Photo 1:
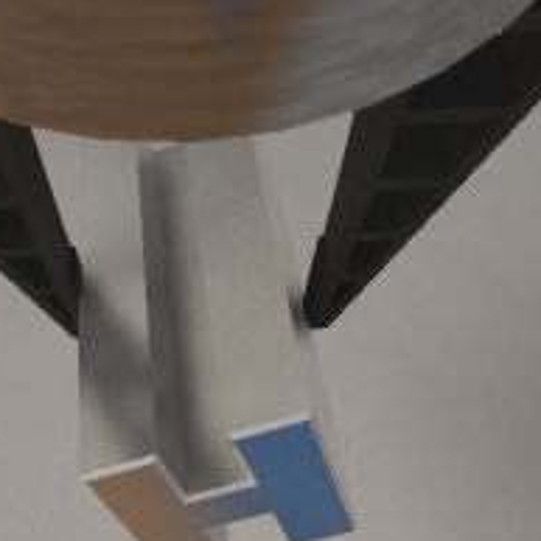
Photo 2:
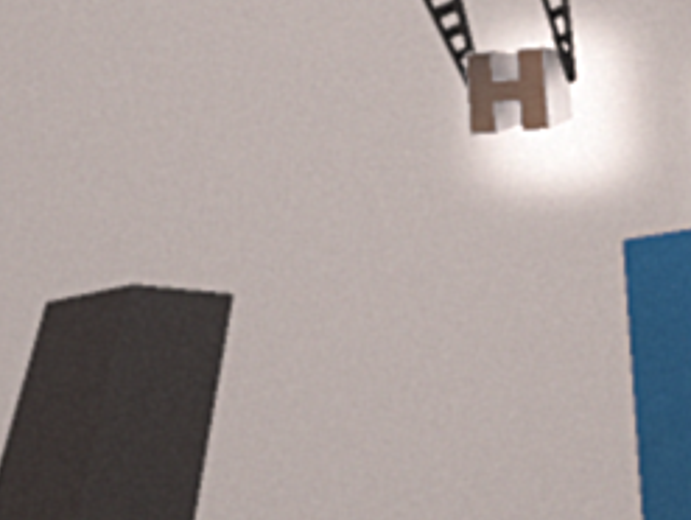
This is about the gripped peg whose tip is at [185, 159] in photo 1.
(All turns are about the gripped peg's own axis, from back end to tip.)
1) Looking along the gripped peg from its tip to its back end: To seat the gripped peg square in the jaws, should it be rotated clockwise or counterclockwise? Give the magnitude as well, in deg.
Counterclockwise, 18°
